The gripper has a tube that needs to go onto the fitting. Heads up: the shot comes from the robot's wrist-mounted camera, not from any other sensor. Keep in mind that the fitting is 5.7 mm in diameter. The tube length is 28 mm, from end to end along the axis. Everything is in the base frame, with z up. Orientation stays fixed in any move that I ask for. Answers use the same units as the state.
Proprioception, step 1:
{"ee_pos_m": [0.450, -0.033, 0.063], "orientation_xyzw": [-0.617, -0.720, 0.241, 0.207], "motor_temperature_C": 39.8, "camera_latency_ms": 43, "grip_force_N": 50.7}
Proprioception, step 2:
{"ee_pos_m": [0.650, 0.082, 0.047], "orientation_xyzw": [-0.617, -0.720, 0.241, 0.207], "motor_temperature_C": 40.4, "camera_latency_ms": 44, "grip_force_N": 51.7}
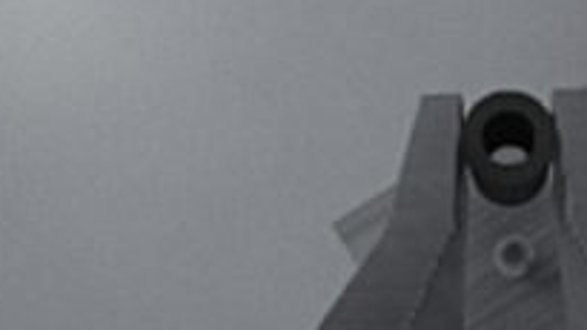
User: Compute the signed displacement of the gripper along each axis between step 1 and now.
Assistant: [0.200, 0.115, -0.016]
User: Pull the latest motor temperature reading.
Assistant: 40.4 C
